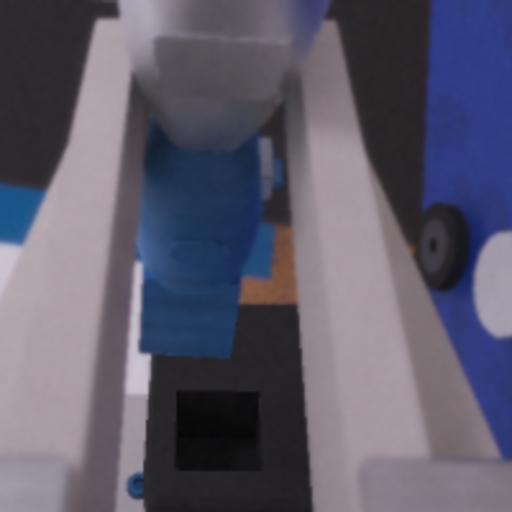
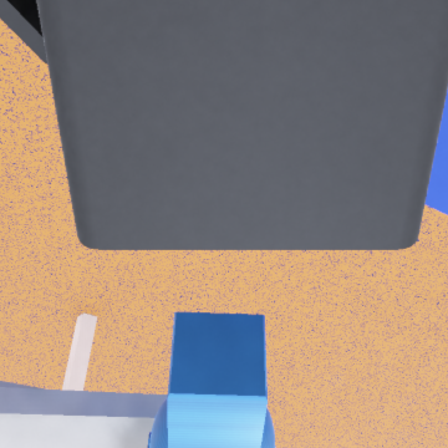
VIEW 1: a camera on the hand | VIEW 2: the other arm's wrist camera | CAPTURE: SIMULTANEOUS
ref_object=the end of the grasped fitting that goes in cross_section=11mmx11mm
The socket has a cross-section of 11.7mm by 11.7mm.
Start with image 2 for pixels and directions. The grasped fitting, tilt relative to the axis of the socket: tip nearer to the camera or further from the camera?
Nearer
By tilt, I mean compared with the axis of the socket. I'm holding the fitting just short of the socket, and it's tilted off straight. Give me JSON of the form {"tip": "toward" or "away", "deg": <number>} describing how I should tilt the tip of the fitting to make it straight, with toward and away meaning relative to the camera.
{"tip": "away", "deg": 4.6}
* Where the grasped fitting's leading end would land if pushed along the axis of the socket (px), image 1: [188, 412]
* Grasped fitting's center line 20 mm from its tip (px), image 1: [195, 216]
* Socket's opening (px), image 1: [218, 429]
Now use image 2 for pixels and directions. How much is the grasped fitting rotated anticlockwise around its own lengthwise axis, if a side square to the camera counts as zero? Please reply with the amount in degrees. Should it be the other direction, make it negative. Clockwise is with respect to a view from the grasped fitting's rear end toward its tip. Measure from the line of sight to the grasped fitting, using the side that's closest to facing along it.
-2.1
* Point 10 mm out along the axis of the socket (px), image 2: [195, 254]
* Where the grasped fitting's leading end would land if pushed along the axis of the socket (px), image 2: [215, 213]
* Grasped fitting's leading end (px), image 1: [185, 318]
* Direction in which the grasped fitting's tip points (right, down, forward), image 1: [-0.07, 0.74, 0.67]
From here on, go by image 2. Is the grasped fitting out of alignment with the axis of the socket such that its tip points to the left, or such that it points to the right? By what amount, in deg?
Right, 2.7°
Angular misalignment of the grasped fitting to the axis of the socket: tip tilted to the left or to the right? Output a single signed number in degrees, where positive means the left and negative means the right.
-2.7
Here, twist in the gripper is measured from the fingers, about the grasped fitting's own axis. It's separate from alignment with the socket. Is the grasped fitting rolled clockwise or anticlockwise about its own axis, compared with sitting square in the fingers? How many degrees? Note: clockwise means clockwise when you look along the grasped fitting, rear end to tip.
Clockwise, 0.1°
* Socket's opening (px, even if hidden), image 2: [192, 185]
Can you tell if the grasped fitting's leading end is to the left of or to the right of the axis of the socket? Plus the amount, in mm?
Right, 2.3 mm
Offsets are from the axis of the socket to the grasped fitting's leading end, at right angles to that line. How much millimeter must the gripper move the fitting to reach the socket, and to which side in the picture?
2.3 mm to the left
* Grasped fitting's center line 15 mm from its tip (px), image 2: [214, 417]
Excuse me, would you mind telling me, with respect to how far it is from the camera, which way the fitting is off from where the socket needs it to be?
Too near the camera
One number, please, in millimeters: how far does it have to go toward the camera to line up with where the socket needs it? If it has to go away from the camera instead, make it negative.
-4.4 mm
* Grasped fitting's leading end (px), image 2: [218, 351]
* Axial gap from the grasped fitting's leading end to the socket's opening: 21.5 mm
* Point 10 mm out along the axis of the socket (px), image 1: [218, 388]
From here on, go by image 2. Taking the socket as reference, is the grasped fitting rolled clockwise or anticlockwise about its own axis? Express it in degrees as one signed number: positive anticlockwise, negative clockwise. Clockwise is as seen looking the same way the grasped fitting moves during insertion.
0.0
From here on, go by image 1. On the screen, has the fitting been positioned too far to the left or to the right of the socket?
It has been positioned too far to the left.
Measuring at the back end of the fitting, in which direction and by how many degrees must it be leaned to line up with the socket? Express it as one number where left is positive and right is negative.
+4.4°
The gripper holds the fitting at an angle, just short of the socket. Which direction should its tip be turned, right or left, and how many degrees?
Right, 4.4 degrees
